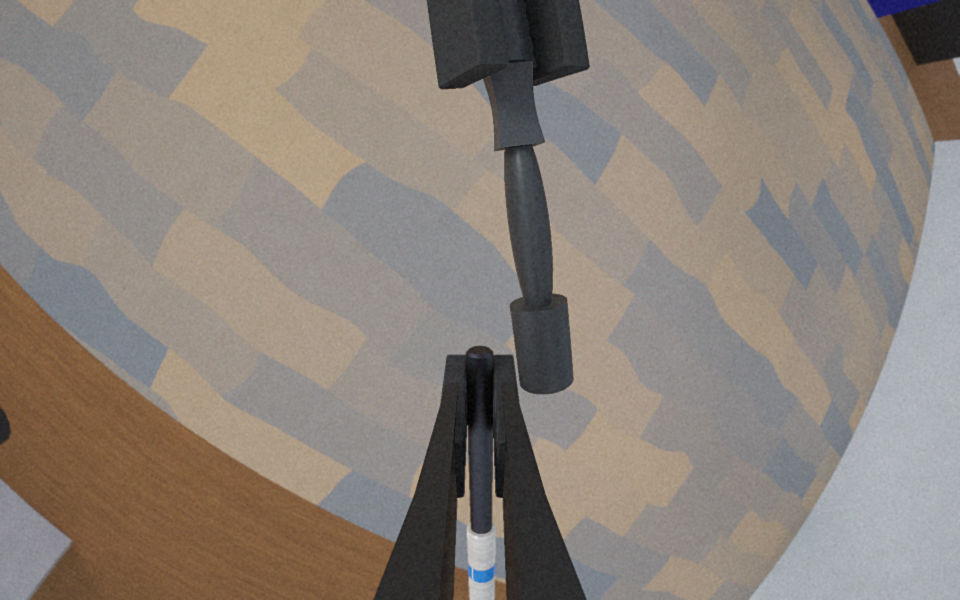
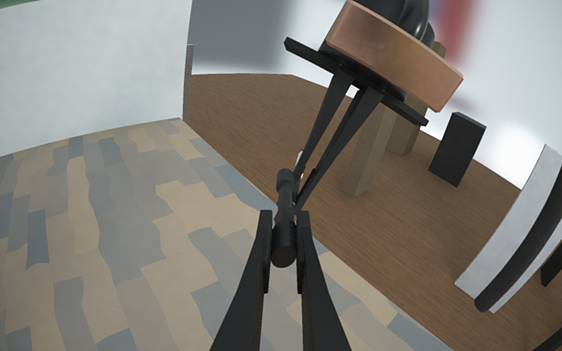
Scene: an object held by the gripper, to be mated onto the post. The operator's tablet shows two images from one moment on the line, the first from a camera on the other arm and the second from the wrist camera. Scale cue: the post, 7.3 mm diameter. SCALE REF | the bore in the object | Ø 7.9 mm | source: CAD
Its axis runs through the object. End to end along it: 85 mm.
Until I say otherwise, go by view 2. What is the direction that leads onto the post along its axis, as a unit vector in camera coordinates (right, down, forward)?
[0.14, -0.34, 0.93]

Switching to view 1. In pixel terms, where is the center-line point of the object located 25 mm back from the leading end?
(534, 271)

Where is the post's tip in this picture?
(479, 350)

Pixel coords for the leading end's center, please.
(546, 381)

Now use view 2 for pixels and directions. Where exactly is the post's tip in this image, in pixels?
(290, 205)

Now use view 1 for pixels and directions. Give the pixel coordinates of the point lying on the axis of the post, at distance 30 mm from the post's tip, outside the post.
(478, 235)

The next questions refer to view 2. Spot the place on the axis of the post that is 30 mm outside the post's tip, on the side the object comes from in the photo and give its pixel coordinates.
(285, 226)

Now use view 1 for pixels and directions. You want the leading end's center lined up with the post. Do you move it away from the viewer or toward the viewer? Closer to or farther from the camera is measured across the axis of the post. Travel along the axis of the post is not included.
Away

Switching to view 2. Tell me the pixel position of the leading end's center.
(285, 175)

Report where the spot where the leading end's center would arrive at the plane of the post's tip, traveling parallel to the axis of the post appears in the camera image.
(285, 175)

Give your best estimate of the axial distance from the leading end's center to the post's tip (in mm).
1

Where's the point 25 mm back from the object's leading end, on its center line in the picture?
(285, 192)

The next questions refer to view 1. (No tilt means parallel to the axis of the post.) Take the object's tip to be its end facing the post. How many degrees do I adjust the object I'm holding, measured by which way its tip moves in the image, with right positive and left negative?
-8.0°

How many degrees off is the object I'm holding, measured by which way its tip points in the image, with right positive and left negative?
8.0°

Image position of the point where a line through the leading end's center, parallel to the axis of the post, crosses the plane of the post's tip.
(546, 385)
